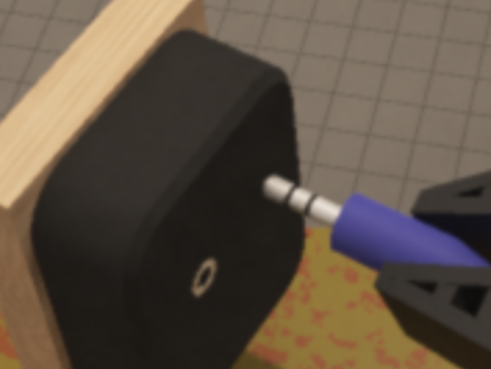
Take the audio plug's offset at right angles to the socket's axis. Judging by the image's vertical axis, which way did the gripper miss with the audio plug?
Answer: Up
